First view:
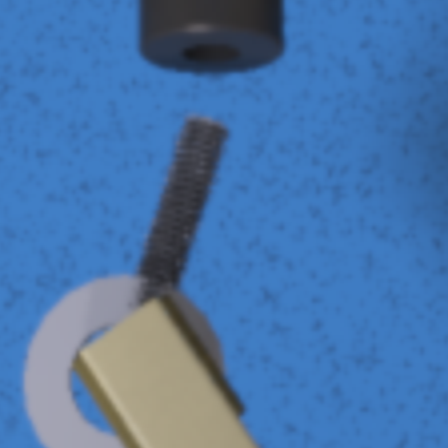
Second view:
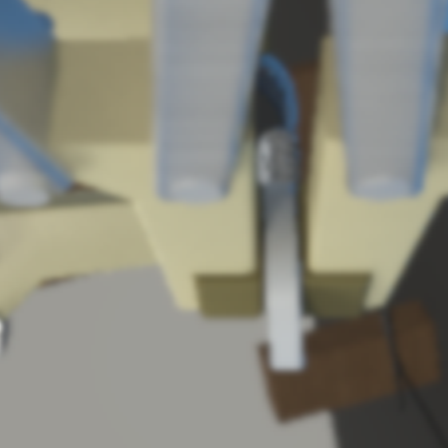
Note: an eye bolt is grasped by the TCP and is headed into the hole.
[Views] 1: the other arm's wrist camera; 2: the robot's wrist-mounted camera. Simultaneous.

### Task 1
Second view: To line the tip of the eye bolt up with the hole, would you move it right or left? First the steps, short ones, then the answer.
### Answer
Tip at (278, 147), hole at (228, 138)
Gap along the axis ≈ 6.3 mm
Pushed straight in, it lands at (279, 137)
Its miss has a component of 50.6 px right
Scale that way ≈ 6.89 px/mm
Offset = 50.6 / 6.89 = 7.3 mm
So: left
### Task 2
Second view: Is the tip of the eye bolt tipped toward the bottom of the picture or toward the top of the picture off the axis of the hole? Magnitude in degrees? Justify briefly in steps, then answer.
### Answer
Tip at (278, 147)
30 mm back along its center line: (283, 271)
If it were straight, that would be at (276, 201)
The difference has a component of 73.2 px toward the bottom of the picture
At about 8.03 px/mm, that's 73.2 / 8.03 = 9.1 mm
Its tail end leans asin(9.1 / 30) = 18° that way, so its tip points toward the top of the picture
So: up, 18°
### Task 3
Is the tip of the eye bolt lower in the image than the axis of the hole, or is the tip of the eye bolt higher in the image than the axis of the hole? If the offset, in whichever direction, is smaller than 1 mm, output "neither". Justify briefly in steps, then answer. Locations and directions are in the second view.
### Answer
Tip at (278, 147), hole at (228, 138)
Gap along the axis ≈ 6.3 mm
Pushed straight in, it lands at (279, 137)
Its miss has a component of 1.3 px toward the top of the picture
Scale that way ≈ 6.85 px/mm
Offset = 1.3 / 6.85 = 0.2 mm
So: neither
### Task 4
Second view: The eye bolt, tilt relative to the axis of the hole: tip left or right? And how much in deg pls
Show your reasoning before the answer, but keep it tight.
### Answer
Tip at (278, 147)
30 mm back along its center line: (283, 271)
If it were straight, that would be at (276, 201)
The difference has a component of 7.9 px right
At about 8.34 px/mm, that's 7.9 / 8.34 = 0.9 mm
Its tail end leans asin(0.9 / 30) = 2° that way, so its tip points left
So: left, 2°
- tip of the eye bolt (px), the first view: (208, 123)
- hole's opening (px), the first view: (211, 53)
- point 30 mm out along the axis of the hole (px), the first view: (213, 319)
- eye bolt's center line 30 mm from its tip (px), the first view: (128, 371)
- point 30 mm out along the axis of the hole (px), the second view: (217, 189)
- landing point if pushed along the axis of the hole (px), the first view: (207, 72)
